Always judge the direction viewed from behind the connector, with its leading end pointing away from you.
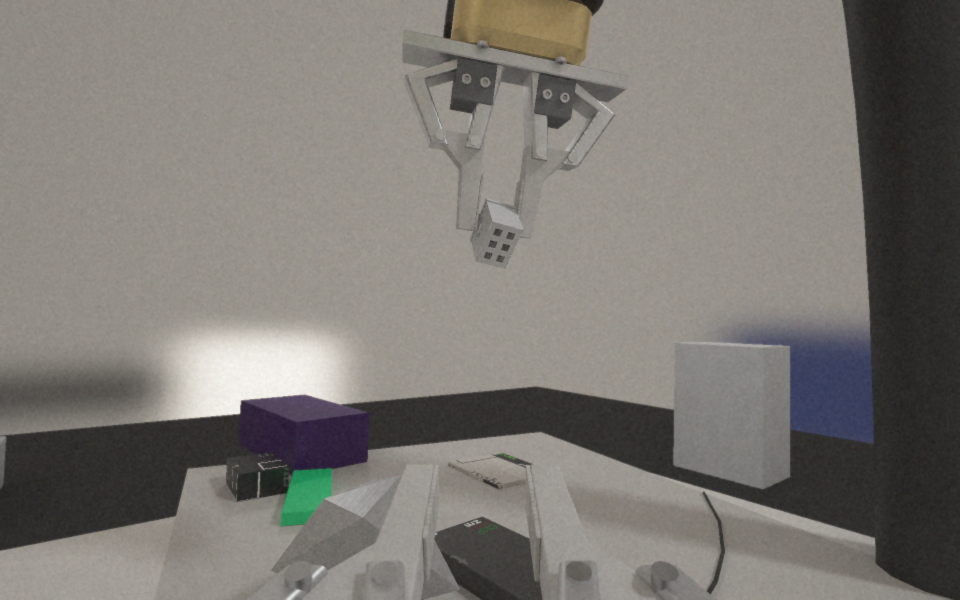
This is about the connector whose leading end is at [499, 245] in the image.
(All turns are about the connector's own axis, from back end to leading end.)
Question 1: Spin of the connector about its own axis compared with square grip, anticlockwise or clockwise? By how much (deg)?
Anticlockwise, 9°
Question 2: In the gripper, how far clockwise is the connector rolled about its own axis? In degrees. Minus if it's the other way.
-9
